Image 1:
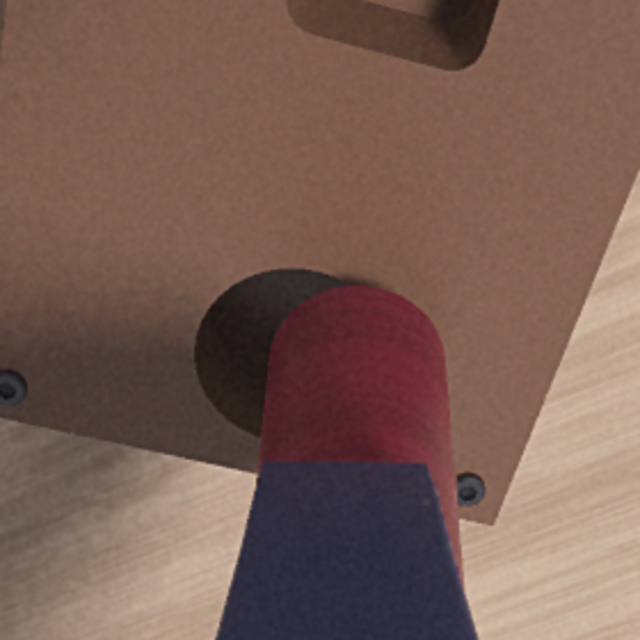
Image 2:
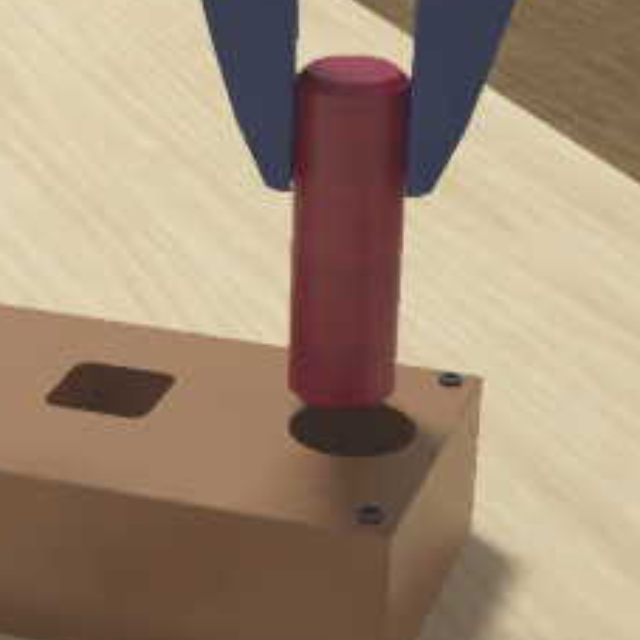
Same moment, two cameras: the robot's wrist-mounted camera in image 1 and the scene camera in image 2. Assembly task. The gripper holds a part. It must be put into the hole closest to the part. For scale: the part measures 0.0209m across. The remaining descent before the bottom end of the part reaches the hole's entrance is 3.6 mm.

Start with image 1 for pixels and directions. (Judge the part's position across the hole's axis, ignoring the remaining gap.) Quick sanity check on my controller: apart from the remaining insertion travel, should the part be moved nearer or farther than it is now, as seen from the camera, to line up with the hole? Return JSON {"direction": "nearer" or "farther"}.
{"direction": "farther"}
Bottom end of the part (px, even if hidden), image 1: (357, 356)
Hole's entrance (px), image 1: (294, 360)
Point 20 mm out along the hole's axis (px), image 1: (287, 451)
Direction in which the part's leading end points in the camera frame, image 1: [0.01, -0.63, 0.78]
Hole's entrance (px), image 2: (352, 427)
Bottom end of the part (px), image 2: (340, 392)
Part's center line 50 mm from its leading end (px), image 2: (350, 144)
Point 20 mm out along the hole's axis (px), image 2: (356, 331)
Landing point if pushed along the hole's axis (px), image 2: (340, 409)
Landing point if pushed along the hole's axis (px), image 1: (357, 341)
